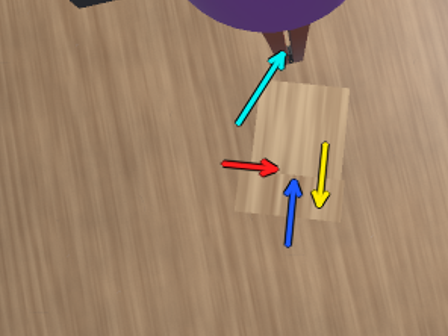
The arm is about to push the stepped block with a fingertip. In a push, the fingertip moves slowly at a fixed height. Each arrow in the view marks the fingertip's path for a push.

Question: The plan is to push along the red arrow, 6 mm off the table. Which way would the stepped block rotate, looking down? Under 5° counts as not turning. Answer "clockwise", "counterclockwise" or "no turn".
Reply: no turn
